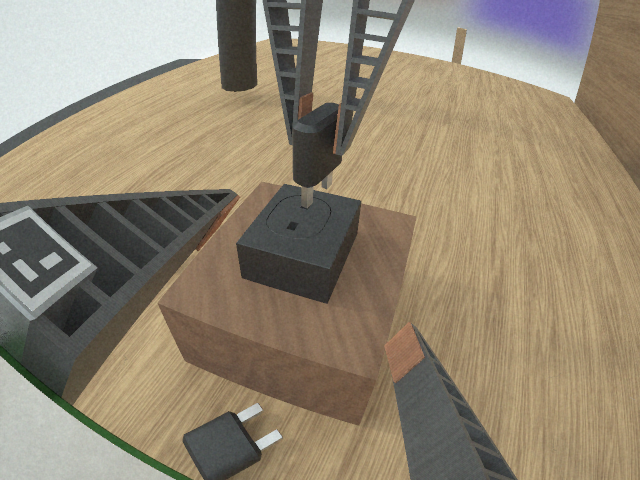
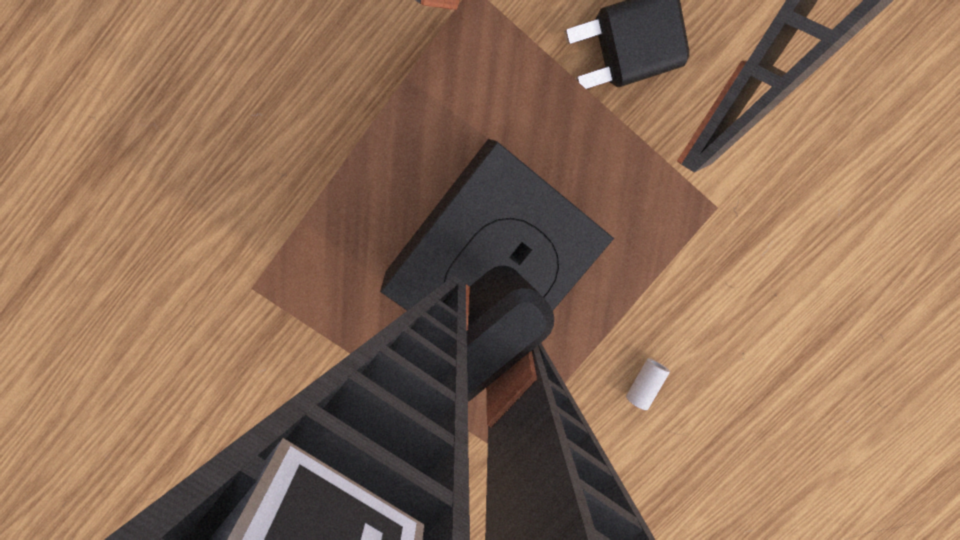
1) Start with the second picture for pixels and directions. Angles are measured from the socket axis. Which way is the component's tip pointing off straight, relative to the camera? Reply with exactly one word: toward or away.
away

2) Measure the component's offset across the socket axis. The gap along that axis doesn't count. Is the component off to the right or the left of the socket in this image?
The left

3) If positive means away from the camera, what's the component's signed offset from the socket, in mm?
+0.7 mm

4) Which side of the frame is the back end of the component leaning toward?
Right

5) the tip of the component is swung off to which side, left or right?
left

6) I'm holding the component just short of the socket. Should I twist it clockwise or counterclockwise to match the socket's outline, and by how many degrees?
Counterclockwise, 13 degrees.

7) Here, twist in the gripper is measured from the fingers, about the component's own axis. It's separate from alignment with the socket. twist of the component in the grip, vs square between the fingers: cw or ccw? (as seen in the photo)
cw
